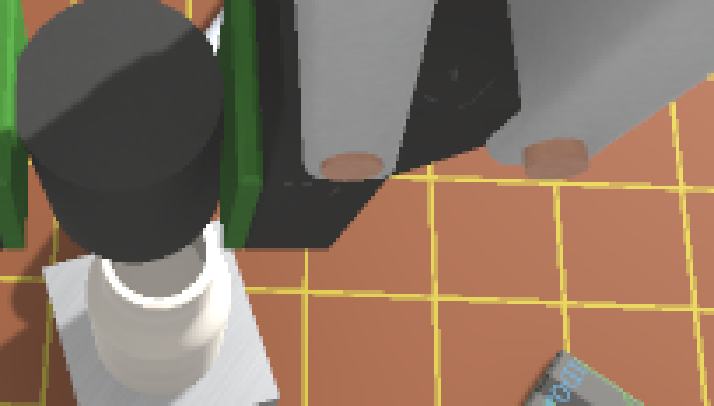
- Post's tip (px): [158, 251]
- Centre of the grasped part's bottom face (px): [134, 179]
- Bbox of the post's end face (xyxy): [98, 194, 217, 309]
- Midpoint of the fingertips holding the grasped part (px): [123, 153]
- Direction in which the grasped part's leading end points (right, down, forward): [0.07, 0.33, 0.94]
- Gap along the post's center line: 27.7 mm
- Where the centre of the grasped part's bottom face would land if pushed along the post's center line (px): [138, 254]

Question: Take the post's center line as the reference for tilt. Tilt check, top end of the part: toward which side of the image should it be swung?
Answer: Right

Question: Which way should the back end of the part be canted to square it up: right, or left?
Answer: It should be canted right.
